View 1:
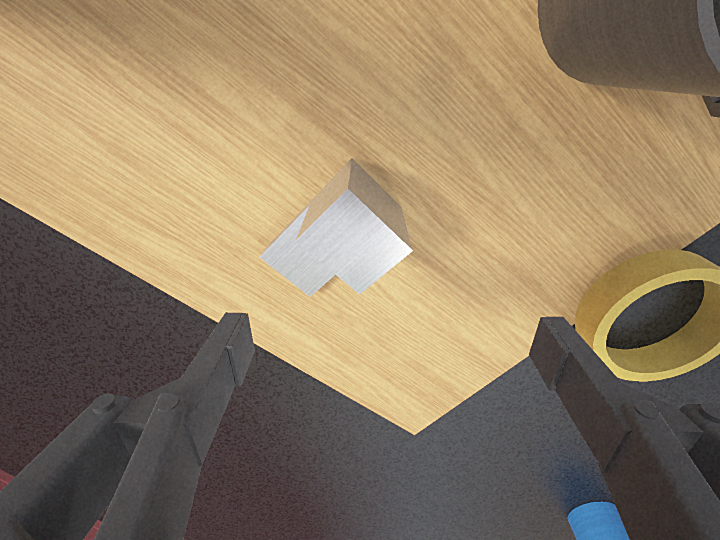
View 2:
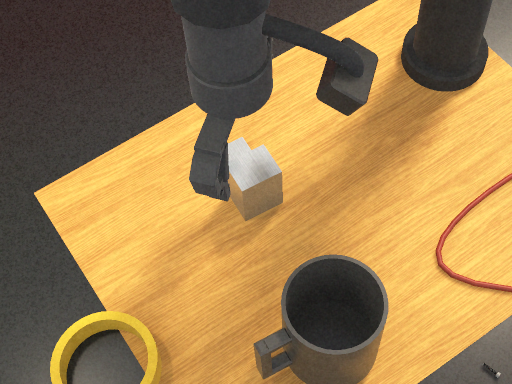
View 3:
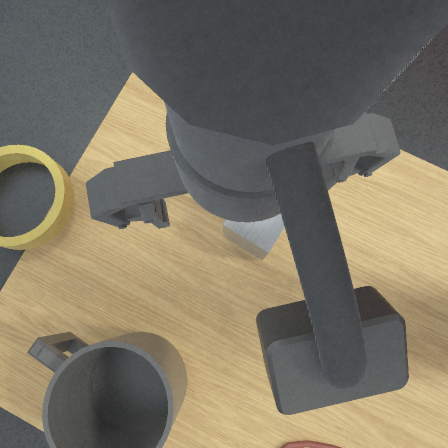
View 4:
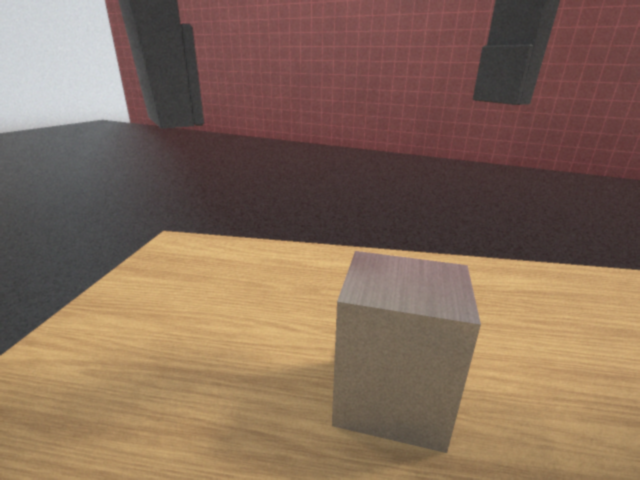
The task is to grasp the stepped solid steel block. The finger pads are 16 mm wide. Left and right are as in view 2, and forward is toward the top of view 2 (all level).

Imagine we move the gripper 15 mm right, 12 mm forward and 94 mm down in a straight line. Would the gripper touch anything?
No.
